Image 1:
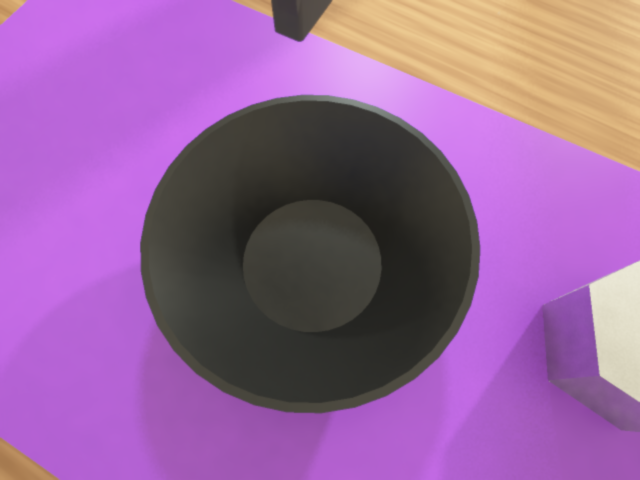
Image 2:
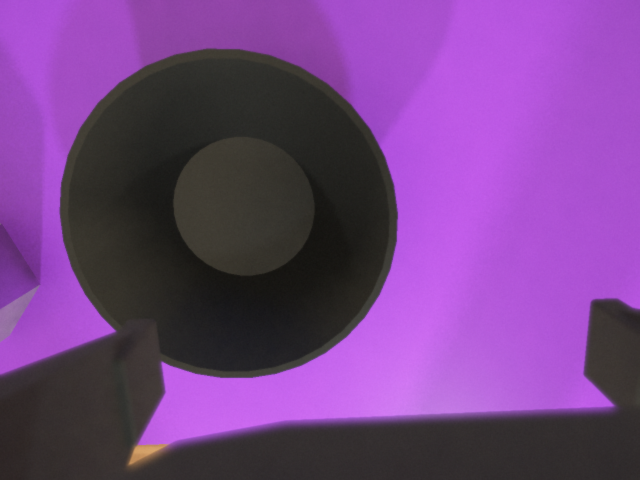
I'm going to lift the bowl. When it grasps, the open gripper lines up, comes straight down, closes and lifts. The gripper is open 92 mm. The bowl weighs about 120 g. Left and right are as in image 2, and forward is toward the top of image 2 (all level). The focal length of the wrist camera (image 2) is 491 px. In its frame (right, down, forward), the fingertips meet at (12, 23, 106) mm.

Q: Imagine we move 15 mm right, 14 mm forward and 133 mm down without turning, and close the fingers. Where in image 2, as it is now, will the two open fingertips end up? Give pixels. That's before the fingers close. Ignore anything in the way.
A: (277, 195) and (471, 186)

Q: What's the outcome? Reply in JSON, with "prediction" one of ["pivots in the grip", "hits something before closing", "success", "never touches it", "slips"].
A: {"prediction": "pivots in the grip"}
